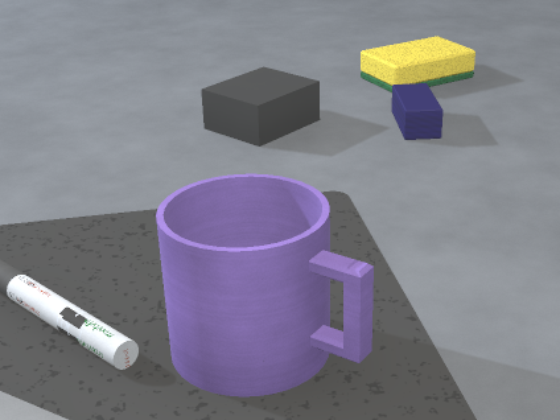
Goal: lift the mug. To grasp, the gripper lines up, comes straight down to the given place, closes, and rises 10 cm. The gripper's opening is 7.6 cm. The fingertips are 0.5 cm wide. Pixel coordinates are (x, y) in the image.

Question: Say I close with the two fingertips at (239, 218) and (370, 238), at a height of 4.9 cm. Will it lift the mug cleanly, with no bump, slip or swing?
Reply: No
